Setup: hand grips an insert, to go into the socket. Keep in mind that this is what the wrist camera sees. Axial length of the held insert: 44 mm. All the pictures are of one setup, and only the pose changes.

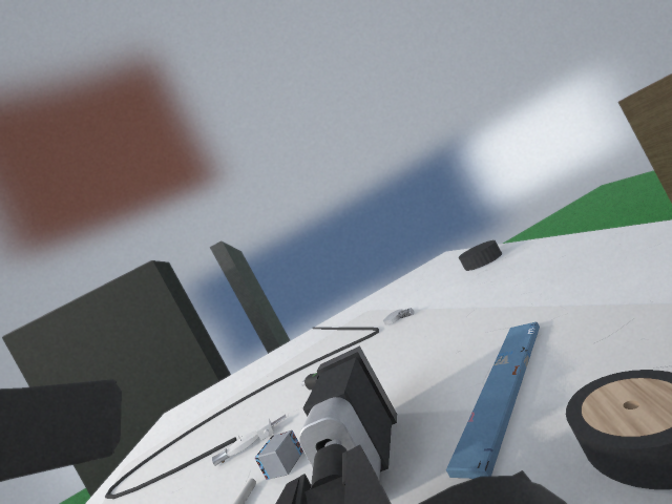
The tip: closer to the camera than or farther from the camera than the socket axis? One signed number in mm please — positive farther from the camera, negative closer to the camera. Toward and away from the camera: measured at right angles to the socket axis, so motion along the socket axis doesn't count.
-2.7

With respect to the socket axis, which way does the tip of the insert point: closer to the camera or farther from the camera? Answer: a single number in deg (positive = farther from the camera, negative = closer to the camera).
8

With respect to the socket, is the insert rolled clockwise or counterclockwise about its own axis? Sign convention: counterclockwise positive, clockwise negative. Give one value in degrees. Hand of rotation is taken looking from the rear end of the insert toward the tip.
-6
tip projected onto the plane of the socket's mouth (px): (333, 443)
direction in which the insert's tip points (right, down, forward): [0.01, -0.02, 1.00]

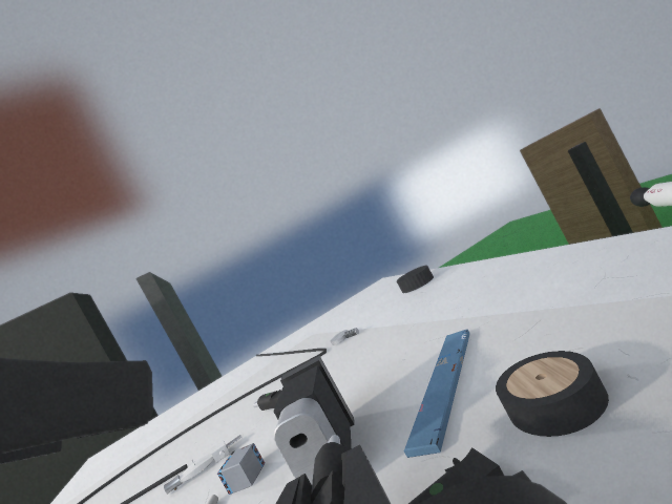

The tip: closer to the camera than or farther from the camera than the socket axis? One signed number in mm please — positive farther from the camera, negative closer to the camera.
-11.0

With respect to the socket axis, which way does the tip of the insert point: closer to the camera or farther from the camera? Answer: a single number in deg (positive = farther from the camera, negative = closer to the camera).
-2

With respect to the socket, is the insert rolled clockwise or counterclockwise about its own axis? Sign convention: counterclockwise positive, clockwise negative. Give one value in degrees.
31
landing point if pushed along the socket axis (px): (333, 421)
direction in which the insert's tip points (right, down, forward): [0.00, -0.07, 1.00]

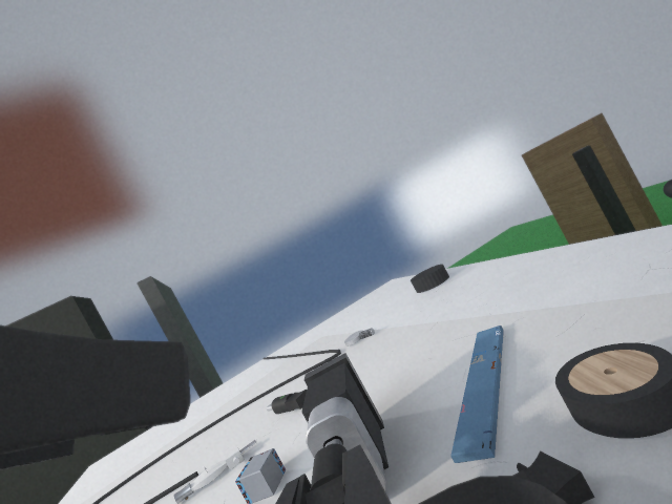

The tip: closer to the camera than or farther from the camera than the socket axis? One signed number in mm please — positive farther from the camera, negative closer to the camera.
0.2

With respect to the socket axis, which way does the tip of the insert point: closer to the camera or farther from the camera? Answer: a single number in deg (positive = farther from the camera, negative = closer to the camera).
0

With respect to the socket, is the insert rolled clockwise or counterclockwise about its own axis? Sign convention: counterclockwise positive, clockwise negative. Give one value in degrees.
0
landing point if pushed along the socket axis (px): (333, 444)
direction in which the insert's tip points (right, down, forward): [0.01, -0.02, 1.00]
